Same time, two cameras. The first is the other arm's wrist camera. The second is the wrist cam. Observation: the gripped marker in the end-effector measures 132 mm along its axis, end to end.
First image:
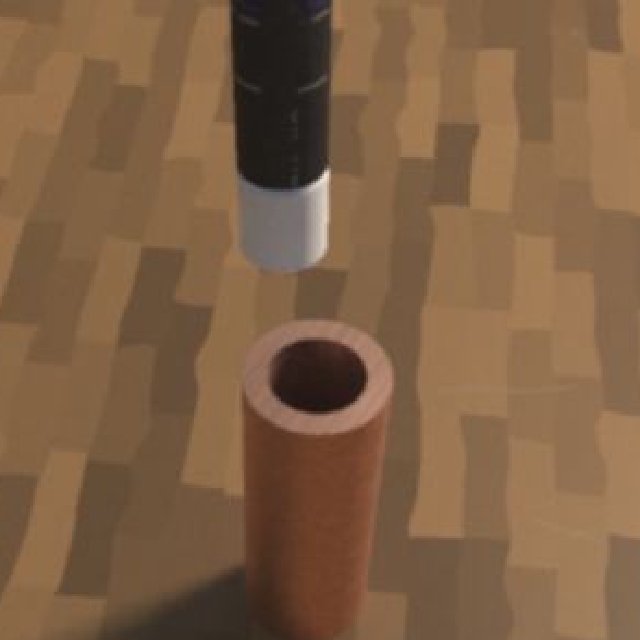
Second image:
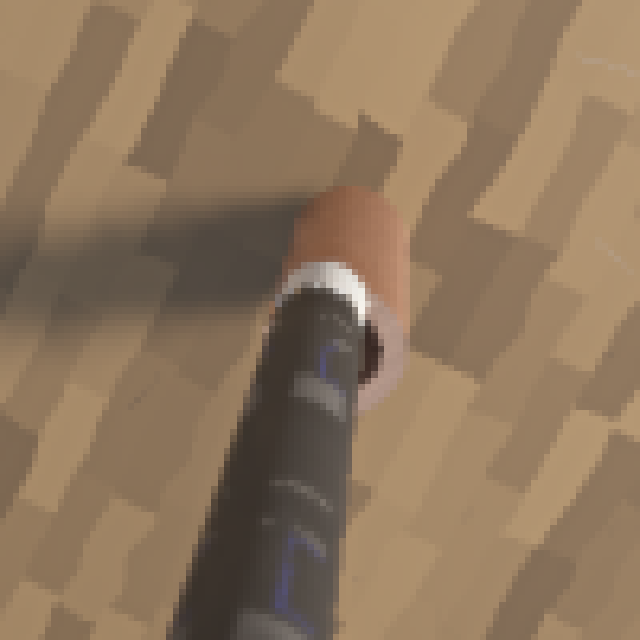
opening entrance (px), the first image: (317, 375)
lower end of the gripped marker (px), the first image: (283, 250)
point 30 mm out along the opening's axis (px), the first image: (327, 196)
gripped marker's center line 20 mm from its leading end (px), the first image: (281, 112)
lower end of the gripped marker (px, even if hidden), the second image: (323, 302)
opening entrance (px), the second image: (334, 350)
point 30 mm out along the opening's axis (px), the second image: (322, 438)
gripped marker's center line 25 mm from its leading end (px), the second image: (311, 357)
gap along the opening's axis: 0.012 m
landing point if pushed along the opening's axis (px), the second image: (328, 273)
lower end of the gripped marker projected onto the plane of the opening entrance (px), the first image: (281, 317)
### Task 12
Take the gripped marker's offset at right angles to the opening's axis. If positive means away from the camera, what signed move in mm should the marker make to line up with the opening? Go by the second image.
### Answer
+11 mm
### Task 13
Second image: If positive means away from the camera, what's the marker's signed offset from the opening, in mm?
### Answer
-11 mm
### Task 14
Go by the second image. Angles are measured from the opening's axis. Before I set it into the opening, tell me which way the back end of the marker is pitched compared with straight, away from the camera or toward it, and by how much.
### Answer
Toward the camera by 4°
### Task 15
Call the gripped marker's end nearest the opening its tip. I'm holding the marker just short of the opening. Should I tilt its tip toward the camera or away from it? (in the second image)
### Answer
Toward the camera.
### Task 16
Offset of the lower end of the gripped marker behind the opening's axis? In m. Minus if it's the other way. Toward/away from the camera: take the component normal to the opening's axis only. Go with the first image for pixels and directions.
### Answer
0.010
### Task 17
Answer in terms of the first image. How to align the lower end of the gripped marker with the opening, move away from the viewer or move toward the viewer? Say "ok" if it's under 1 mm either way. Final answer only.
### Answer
toward
